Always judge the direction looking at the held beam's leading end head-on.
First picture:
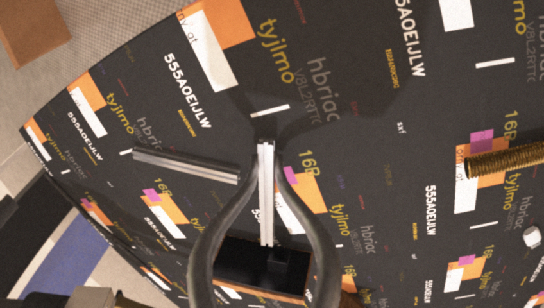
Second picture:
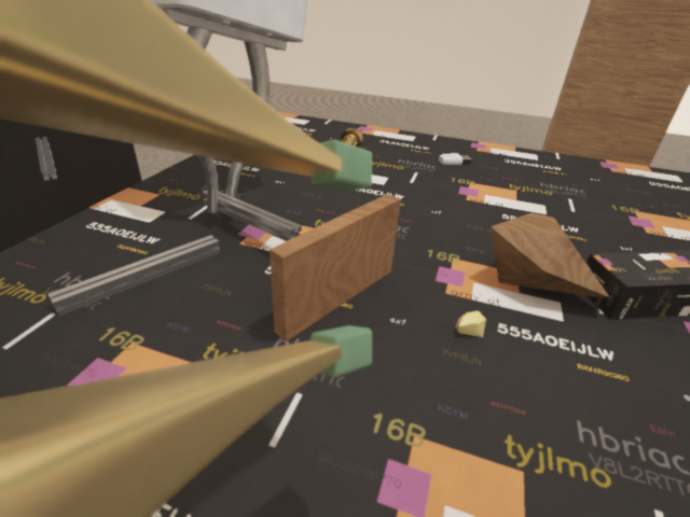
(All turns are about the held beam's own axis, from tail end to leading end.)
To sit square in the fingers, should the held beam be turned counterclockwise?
no
